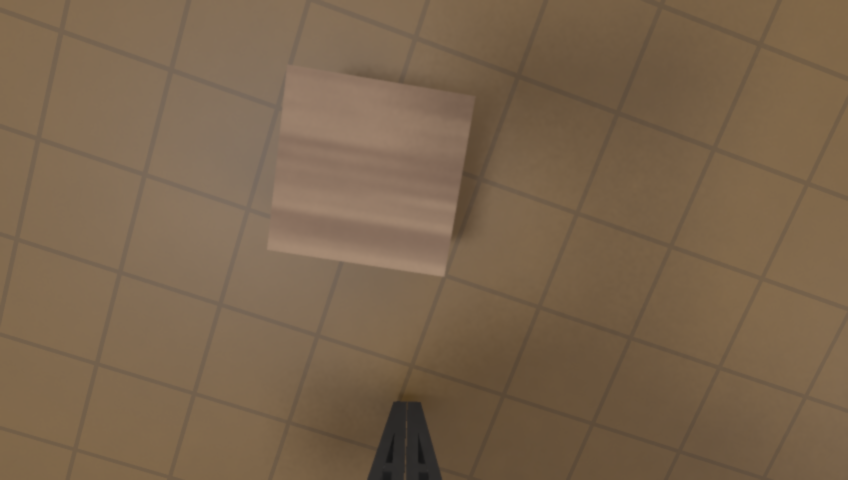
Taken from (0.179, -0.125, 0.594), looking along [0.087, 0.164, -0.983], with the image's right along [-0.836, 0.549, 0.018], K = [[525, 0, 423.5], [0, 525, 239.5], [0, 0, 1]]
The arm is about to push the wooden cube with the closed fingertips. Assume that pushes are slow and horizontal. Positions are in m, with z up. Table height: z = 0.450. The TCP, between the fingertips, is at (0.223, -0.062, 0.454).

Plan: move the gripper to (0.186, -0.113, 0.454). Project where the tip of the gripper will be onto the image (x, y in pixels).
(417, 197)

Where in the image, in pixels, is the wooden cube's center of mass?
(375, 169)

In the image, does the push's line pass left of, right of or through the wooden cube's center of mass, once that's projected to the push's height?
Right of it

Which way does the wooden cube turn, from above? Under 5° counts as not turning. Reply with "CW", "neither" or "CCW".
CCW

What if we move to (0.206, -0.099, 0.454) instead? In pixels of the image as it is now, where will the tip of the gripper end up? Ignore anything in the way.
(384, 279)

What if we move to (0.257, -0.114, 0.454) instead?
(199, 332)
